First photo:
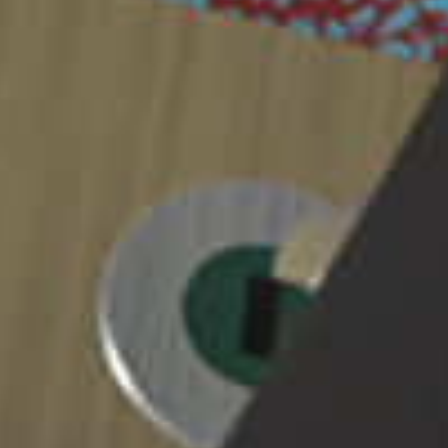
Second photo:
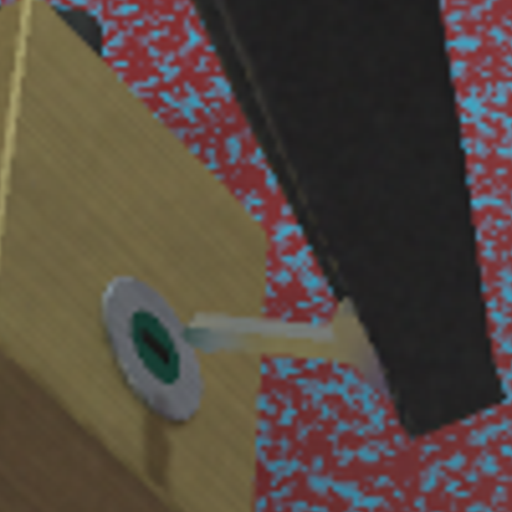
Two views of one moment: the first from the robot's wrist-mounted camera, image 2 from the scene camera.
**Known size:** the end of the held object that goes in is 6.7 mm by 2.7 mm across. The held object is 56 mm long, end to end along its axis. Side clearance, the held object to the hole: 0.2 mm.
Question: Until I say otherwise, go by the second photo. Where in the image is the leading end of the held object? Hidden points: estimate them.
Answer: [188, 332]

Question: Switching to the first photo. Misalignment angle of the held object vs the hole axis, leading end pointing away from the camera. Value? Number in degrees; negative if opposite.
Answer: -20.4

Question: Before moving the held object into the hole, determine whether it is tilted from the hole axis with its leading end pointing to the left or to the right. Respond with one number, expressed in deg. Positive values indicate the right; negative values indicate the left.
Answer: -23.3

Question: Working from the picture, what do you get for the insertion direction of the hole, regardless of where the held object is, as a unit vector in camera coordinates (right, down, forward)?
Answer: [-0.41, 0.57, 0.71]

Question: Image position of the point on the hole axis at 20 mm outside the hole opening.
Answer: [343, 183]

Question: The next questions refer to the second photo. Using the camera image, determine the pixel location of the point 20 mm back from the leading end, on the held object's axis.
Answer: [287, 342]

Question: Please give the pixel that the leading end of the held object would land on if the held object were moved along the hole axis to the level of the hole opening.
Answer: [156, 348]

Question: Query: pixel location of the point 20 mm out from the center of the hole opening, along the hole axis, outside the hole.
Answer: [257, 294]

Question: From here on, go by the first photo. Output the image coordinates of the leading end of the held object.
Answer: [289, 275]

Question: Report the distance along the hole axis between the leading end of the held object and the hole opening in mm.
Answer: 6.3 mm

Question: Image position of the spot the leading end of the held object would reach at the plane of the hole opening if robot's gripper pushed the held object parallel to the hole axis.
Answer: [265, 315]

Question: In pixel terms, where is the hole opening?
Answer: [263, 317]

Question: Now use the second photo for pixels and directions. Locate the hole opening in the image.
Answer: [155, 347]

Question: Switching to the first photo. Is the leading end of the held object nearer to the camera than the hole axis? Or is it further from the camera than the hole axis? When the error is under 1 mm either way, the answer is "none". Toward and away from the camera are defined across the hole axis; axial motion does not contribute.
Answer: none

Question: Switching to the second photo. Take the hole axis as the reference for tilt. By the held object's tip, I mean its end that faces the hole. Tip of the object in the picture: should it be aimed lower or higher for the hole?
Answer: lower

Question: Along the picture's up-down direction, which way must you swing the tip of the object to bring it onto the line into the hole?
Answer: Downward
